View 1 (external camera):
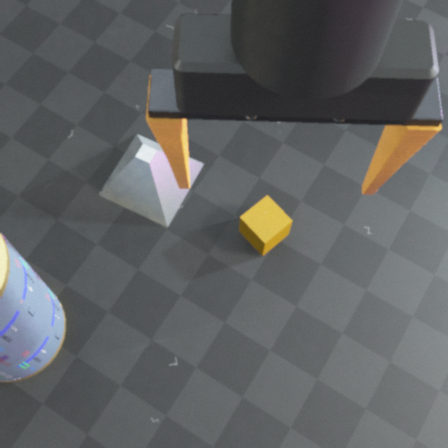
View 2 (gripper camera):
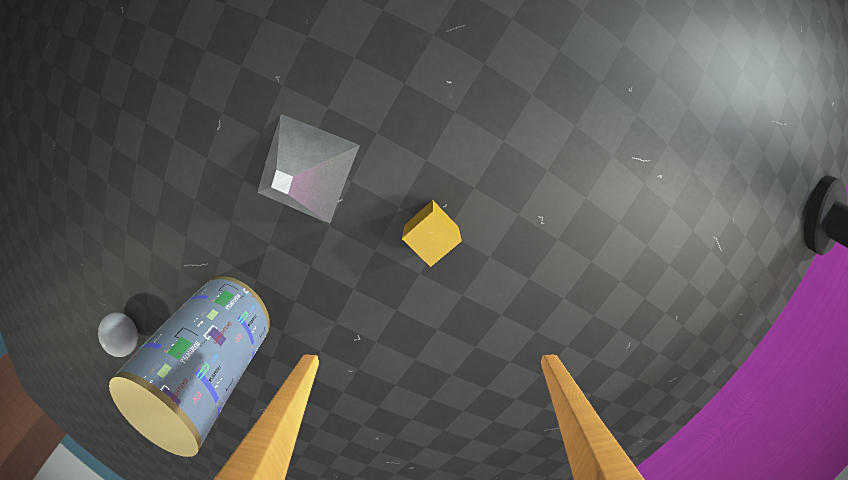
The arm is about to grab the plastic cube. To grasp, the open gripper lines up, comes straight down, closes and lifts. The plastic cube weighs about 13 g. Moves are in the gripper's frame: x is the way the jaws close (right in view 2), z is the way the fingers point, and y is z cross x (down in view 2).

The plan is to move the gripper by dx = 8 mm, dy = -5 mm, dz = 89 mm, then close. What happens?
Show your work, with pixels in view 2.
Open fingertips: (369, 255) and (514, 255)
Their height above the table: 18 mm
Way in: clear.
The fingers overlap it by 6 mm from their tips.
They meet a corner or a slope.
That's too steep for friction to hold.
Answer: It slips out as the fingers close.
